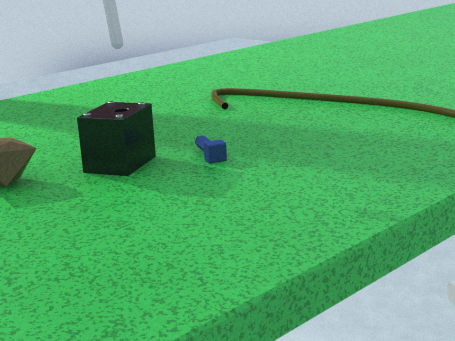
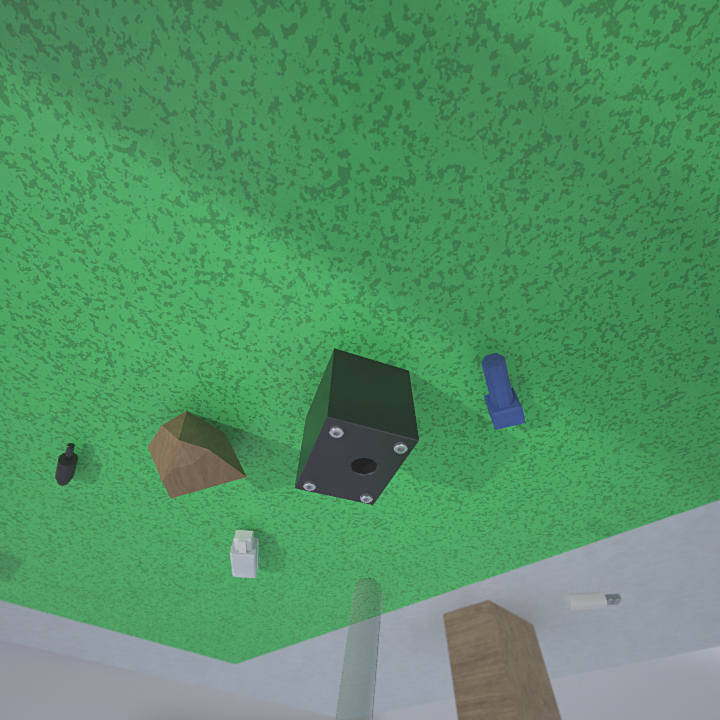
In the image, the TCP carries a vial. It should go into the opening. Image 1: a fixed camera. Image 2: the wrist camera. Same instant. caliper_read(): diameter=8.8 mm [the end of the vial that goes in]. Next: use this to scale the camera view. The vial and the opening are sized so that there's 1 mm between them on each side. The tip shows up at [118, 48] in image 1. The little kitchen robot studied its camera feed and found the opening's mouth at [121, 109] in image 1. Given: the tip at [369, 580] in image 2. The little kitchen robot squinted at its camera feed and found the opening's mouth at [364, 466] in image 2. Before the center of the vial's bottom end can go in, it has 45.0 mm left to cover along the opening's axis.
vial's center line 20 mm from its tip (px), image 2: [361, 651]
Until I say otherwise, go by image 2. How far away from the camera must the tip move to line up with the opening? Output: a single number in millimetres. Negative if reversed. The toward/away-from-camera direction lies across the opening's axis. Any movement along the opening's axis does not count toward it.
3
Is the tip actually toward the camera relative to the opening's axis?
yes
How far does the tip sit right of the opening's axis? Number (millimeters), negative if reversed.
2
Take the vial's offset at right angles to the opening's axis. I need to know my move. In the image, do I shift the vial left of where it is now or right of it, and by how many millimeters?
Left of it, 2 mm
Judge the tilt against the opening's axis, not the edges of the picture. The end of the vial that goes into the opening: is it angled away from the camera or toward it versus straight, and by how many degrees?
Away from the camera, 11°
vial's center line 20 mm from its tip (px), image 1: [113, 21]
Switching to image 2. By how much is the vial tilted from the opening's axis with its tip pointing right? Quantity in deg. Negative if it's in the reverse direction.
7
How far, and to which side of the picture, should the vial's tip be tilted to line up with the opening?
7° to the left
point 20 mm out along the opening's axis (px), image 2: [364, 512]
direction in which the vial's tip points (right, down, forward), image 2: [0.13, -0.45, 0.88]
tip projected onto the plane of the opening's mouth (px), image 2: [368, 462]
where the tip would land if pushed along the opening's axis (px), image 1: [124, 108]
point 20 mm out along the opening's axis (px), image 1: [118, 83]
